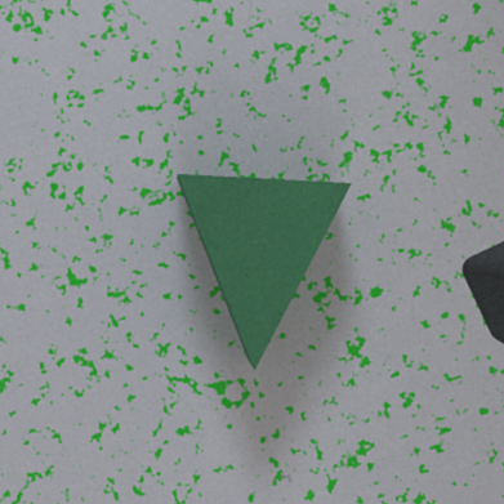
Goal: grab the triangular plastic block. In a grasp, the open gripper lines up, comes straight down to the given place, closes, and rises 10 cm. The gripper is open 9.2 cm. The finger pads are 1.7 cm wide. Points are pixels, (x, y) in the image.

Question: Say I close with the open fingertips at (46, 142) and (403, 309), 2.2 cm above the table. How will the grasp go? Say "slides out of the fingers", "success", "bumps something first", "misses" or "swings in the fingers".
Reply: success
